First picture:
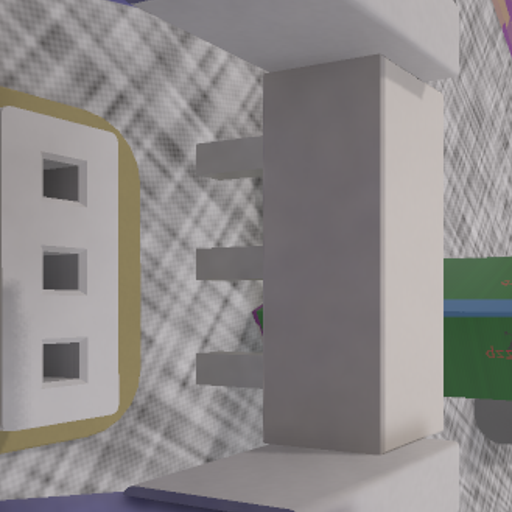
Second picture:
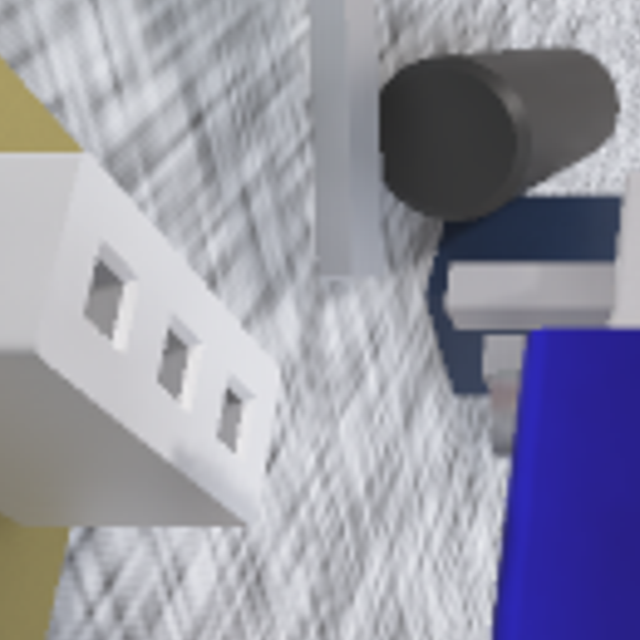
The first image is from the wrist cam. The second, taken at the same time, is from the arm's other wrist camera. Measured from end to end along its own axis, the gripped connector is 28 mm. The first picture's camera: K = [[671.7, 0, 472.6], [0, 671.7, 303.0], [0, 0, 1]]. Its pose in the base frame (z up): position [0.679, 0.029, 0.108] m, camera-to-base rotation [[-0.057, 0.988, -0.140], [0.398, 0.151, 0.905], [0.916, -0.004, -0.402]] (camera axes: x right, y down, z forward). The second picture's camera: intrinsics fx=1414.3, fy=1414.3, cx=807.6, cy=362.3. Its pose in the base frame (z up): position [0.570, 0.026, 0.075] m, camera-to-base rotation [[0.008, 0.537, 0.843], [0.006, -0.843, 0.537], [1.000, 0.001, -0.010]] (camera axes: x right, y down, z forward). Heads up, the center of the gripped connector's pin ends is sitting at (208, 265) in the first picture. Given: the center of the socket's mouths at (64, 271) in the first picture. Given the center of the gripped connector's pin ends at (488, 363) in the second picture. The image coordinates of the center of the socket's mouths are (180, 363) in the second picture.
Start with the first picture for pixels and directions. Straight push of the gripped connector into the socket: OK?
Yes. It's lined up and straight, so push it straight in.
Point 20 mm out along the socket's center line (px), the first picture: (176, 267)
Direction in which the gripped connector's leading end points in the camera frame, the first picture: [-0.92, 0.00, 0.40]
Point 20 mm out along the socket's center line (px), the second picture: (426, 363)
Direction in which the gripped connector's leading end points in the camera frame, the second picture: [-1.00, 0.00, 0.00]
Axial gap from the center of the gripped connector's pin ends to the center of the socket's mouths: 25.0 mm
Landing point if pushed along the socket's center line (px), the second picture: (180, 363)
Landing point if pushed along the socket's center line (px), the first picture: (64, 270)

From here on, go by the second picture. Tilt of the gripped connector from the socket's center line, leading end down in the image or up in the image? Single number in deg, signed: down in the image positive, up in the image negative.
0
